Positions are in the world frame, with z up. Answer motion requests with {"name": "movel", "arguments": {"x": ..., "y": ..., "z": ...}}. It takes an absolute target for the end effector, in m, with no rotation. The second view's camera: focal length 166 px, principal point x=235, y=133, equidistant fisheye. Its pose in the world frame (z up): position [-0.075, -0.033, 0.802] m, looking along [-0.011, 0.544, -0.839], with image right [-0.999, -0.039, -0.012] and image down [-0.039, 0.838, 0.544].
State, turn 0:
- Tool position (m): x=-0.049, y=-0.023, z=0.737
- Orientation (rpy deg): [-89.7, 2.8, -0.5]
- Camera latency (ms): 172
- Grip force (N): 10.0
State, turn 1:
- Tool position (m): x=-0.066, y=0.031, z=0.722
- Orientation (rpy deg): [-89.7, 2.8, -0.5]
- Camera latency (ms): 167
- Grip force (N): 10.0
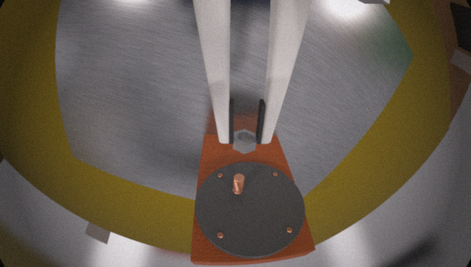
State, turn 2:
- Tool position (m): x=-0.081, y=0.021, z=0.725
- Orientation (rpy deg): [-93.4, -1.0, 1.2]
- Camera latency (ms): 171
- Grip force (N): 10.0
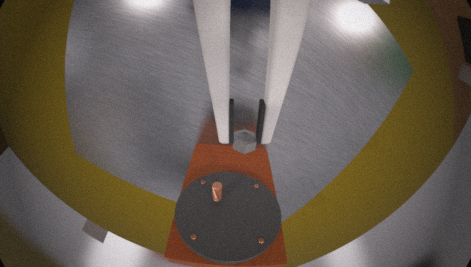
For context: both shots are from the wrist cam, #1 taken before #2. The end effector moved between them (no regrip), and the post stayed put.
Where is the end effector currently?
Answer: x=-0.081, y=0.021, z=0.725
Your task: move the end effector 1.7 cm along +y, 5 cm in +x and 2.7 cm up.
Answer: {"name": "movel", "arguments": {"x": -0.031, "y": 0.038, "z": 0.752}}
